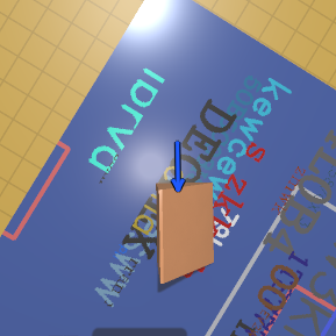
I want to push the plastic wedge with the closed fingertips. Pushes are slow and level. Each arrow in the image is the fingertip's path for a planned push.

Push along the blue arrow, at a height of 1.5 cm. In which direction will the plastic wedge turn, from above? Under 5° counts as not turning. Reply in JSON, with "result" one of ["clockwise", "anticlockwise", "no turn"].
{"result": "no turn"}
